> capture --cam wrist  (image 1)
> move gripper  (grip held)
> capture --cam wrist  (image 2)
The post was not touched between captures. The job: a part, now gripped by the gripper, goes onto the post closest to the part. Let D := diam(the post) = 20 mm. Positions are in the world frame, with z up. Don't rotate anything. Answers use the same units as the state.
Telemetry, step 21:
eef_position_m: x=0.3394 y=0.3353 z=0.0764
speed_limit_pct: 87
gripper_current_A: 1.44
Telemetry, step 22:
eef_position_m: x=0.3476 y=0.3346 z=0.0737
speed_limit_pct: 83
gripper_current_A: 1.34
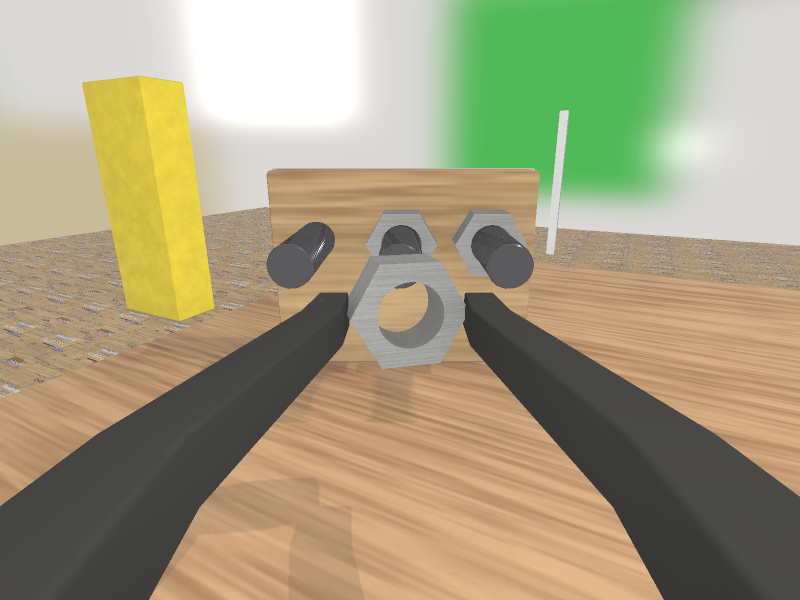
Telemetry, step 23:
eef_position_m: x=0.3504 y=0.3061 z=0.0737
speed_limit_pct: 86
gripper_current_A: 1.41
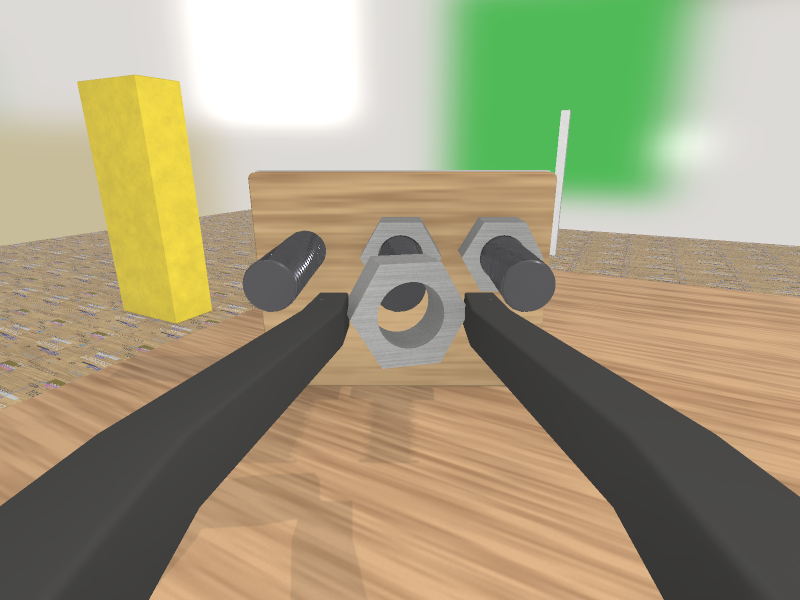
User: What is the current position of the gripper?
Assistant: x=0.3504 y=0.3061 z=0.0737
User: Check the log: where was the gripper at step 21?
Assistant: x=0.3394 y=0.3353 z=0.0764
